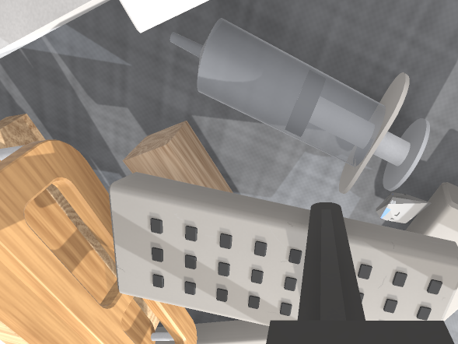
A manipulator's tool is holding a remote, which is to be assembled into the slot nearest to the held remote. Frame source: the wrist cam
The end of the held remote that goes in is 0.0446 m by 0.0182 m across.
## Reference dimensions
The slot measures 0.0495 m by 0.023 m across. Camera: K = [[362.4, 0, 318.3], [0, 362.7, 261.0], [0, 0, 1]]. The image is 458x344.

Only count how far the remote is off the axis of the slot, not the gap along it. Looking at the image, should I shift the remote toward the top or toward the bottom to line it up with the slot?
Shift it toward the bottom of the image.
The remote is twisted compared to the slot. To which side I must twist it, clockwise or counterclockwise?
Counterclockwise
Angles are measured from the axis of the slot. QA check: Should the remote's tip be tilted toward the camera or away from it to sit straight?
The tip should be tilted 9° away from the camera.
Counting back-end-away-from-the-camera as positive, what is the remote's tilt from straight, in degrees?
9 degrees
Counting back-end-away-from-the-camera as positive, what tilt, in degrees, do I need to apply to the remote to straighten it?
-9 degrees
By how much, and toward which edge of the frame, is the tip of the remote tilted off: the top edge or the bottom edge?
17° toward the top edge
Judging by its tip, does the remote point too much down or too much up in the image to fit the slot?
up
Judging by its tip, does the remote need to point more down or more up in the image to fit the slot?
down
